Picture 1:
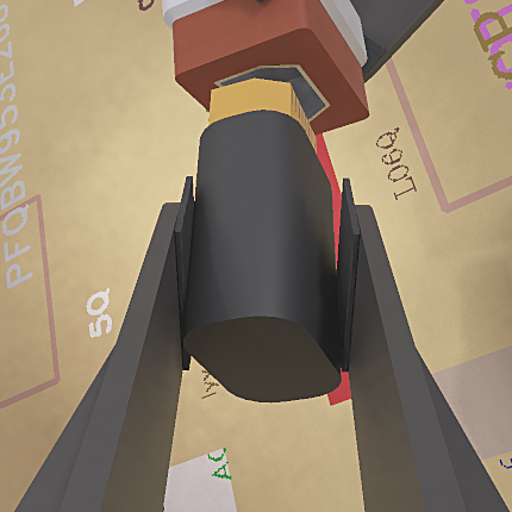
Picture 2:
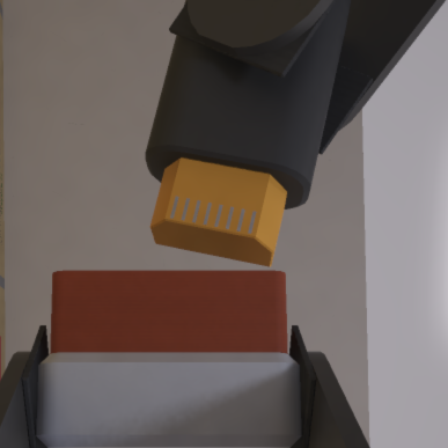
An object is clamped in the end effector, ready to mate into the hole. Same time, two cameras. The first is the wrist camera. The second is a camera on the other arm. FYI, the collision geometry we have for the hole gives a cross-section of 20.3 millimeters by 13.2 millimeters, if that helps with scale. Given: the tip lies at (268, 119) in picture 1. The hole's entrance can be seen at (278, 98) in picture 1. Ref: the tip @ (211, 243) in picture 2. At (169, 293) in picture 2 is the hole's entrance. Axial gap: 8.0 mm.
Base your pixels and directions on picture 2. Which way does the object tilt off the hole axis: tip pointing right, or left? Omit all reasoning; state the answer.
left
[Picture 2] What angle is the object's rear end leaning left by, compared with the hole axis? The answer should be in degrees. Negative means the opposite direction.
-14
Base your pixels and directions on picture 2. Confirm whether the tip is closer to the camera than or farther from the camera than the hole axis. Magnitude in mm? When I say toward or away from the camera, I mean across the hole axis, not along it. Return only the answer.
0 mm
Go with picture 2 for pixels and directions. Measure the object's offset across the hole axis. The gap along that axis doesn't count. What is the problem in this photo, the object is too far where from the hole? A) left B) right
B
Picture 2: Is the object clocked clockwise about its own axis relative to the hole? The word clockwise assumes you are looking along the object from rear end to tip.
yes
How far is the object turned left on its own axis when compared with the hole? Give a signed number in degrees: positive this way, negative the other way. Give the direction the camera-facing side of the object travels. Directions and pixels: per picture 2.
+5
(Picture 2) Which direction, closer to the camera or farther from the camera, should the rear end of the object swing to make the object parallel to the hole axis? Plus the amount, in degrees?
0 degrees
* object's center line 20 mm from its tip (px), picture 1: (267, 213)
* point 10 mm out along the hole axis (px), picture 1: (284, 146)
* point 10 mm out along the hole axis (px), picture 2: (169, 231)
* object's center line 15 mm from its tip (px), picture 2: (232, 155)
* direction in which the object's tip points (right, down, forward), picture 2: [-0.23, 0.96, -0.17]
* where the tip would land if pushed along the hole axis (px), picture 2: (211, 292)
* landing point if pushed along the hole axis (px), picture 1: (264, 80)
